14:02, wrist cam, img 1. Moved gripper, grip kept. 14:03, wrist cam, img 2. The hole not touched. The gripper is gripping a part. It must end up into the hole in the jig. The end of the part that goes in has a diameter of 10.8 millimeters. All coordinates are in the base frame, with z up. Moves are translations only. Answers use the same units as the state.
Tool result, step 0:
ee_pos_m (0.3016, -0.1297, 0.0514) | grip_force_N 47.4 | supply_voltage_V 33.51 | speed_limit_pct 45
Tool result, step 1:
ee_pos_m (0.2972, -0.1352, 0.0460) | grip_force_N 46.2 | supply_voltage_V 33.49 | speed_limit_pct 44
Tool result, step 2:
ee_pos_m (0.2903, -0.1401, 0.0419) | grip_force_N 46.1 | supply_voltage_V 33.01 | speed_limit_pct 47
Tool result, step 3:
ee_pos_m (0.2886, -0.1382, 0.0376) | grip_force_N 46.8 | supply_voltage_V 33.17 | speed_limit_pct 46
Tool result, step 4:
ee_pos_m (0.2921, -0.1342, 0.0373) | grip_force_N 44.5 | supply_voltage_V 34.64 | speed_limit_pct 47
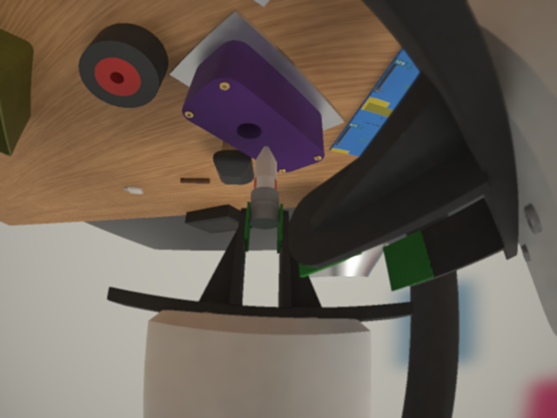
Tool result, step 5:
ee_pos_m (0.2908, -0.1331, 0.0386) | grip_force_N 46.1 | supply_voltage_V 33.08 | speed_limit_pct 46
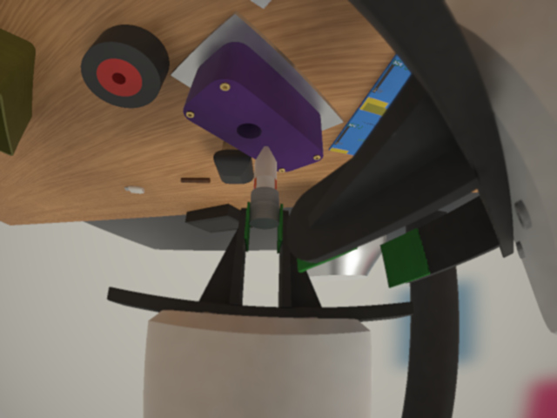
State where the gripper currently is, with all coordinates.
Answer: (0.2908, -0.1331, 0.0386)
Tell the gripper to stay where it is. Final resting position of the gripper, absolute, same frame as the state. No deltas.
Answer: (0.2908, -0.1331, 0.0386)
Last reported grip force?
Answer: 46.1 N
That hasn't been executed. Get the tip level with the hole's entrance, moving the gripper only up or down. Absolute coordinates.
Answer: (0.2908, -0.1331, 0.0297)
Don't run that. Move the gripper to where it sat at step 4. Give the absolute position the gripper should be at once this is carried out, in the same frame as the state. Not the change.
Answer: (0.2921, -0.1342, 0.0373)
